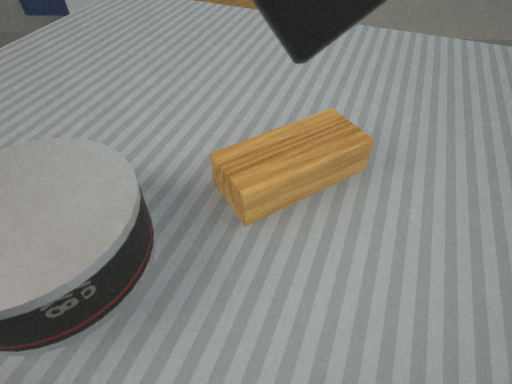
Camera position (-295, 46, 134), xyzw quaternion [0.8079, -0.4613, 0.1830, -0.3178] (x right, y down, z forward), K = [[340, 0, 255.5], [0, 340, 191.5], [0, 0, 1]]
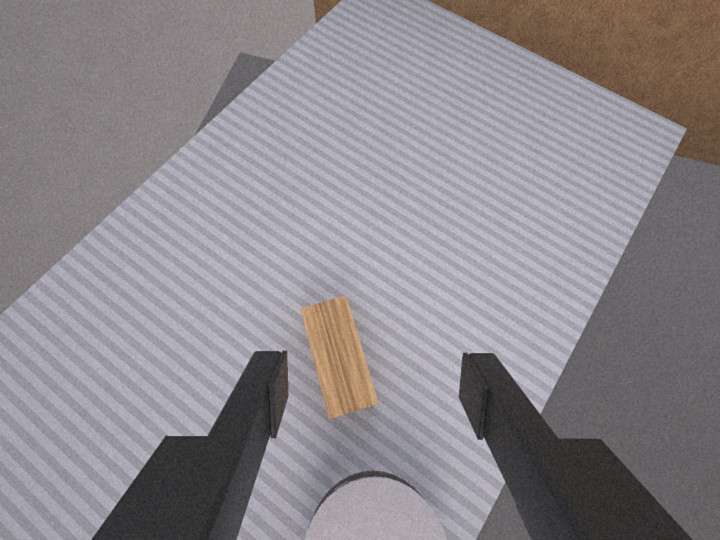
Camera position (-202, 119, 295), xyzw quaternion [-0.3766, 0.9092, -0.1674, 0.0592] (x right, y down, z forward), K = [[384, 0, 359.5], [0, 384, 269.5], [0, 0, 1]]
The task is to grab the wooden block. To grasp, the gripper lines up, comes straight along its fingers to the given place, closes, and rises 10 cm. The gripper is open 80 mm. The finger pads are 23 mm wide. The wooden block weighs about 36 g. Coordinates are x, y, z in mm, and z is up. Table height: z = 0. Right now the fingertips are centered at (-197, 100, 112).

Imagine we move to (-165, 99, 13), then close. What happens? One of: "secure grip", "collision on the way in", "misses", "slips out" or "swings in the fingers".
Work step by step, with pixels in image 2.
Open fingertips: (280, 354) and (391, 355)
Their height above the table: 13 mm
Way in: clear.
The fingers overlap it by 19 mm from their tips.
Width at the pads: 42 mm
Once gripped, the pads press on it head-on.
Weight: about 36 g
Center of mass: (338, 355)
The pads can hold that.
Answer: secure grip
